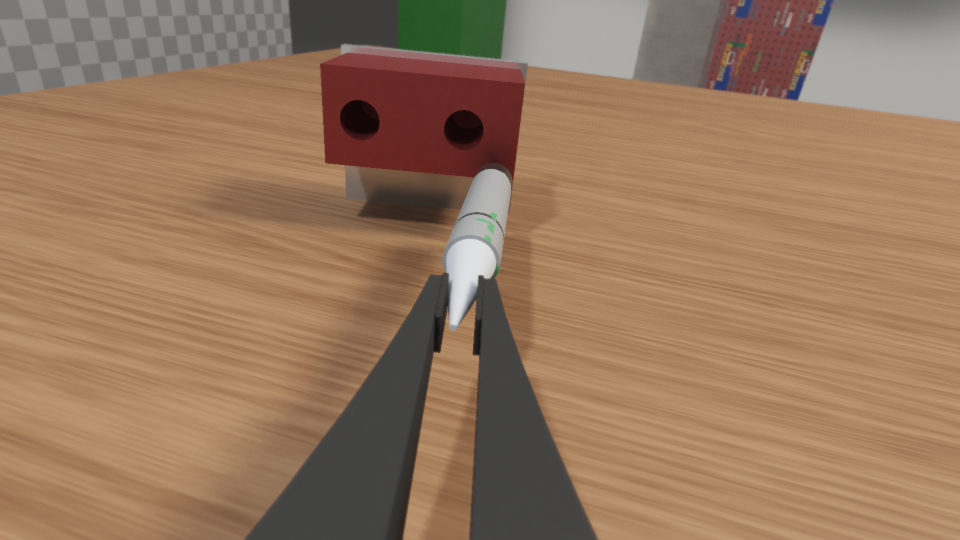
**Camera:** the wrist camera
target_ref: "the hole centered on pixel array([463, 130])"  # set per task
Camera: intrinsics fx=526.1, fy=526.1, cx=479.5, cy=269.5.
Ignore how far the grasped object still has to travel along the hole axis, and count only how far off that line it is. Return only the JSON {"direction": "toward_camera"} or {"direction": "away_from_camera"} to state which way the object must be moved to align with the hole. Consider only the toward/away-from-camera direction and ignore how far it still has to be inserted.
{"direction": "toward_camera"}
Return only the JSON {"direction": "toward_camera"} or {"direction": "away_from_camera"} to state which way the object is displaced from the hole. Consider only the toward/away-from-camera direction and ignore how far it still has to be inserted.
{"direction": "away_from_camera"}
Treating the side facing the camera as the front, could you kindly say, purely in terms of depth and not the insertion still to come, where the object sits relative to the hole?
Behind it
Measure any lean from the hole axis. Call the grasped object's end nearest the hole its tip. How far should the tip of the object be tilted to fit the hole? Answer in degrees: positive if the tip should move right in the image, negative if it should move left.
-4.1°
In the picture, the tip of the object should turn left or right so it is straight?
left
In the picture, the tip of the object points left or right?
right
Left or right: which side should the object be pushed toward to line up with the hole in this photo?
left
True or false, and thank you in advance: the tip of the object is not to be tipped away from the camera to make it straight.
True
